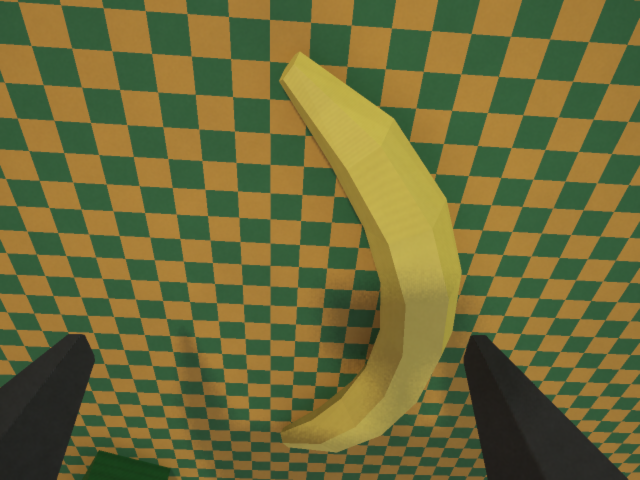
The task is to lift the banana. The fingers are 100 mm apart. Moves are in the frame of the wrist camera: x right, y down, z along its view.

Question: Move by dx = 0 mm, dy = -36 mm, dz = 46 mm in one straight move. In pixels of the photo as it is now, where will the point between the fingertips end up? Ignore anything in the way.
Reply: [289, 218]

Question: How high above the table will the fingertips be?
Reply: -10 mm

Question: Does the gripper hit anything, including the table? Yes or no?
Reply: Yes
